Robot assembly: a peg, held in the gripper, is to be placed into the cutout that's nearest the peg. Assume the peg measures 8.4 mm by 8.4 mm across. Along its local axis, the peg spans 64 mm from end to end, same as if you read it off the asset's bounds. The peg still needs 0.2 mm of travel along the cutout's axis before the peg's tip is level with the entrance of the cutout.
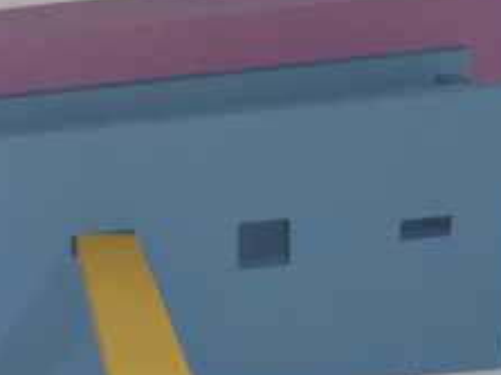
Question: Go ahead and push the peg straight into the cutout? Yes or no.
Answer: No. Turn the peg 6.3° anticlockwise, as seen from its rear end. Then push it straight in.
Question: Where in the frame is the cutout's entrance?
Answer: (103, 260)
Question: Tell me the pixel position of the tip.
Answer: (104, 260)
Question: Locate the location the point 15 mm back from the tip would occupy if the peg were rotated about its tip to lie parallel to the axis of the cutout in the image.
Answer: (118, 311)
